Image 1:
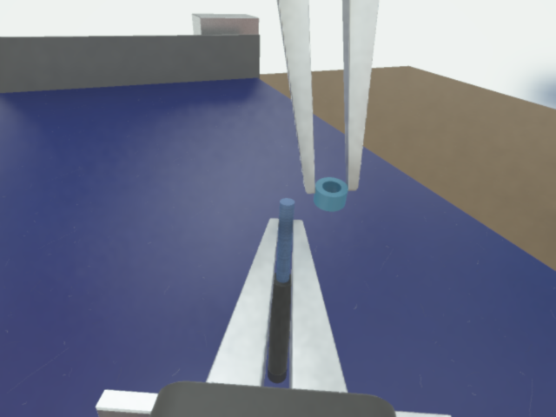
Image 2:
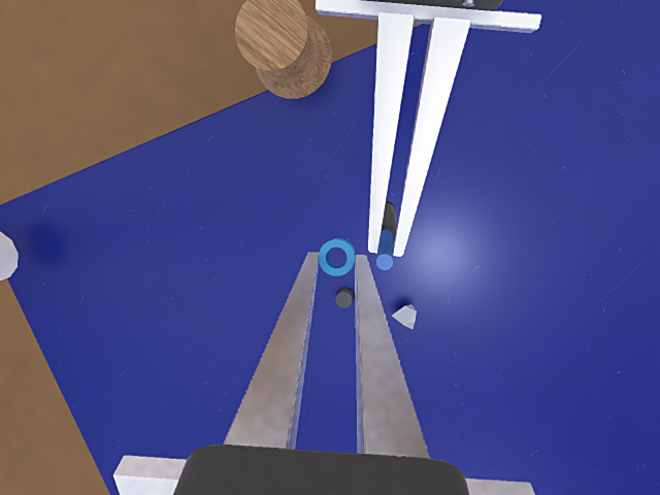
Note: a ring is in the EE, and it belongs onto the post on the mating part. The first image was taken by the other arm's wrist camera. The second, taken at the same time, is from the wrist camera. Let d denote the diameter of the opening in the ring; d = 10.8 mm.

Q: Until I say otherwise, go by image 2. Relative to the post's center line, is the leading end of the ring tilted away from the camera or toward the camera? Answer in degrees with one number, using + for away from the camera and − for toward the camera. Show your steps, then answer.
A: If it were straight, the ring would be seen about 18° from end-on
It's seen about 8° from end-on
Its tail end leans 18 - 8 = 10° toward the camera, so its leading end points away from the camera
So: +10
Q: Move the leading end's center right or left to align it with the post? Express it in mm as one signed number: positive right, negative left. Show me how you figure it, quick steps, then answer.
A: Leading end at x=338, y=255, post at x=384, y=262
Gap along the axis ≈ 1.8 mm
Pushed straight on, it lands at x=339, y=255
Its miss has a component of 46.1 px left
Scale that way ≈ 1.9 px/mm
Offset = 46.1 / 1.9 = 24.3 mm
So: +24.3
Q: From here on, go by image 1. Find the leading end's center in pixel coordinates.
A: x=329, y=201
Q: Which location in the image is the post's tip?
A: x=287, y=201
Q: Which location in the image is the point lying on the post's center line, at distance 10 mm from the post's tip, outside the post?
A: x=288, y=186
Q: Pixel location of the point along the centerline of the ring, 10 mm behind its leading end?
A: x=331, y=187
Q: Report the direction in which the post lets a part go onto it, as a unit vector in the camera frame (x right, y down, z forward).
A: [-0.04, 0.87, 0.49]
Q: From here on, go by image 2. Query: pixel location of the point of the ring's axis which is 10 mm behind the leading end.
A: x=336, y=257
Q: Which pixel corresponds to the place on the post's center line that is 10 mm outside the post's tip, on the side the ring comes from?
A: x=384, y=268
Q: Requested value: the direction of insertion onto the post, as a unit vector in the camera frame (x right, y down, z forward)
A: [0.14, -0.26, 0.95]
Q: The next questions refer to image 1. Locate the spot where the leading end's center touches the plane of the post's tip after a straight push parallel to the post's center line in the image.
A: x=328, y=204
